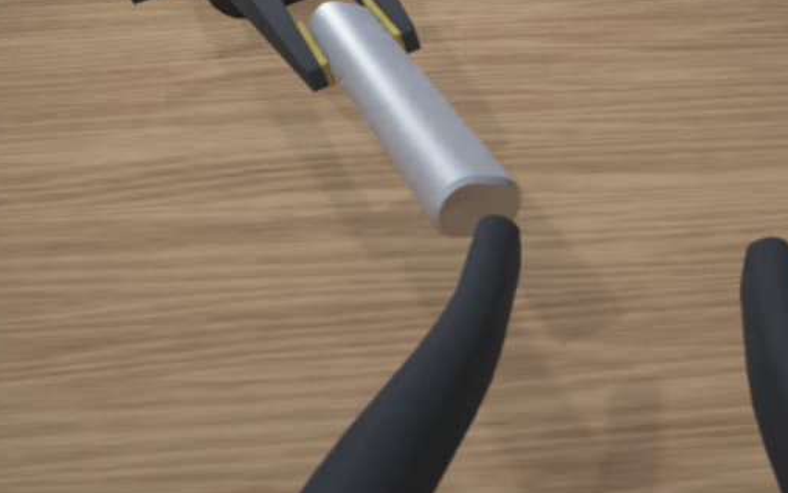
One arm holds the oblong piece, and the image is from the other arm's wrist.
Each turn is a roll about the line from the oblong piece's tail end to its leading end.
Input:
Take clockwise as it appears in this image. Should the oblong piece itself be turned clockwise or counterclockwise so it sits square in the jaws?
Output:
counterclockwise

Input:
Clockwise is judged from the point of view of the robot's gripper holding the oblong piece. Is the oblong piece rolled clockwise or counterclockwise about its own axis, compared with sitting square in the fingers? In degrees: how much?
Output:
counterclockwise, 32°

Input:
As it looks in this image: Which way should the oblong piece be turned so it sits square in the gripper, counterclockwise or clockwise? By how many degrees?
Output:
counterclockwise, 32°

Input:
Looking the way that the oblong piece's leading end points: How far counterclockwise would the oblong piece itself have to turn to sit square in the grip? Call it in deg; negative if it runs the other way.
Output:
-32
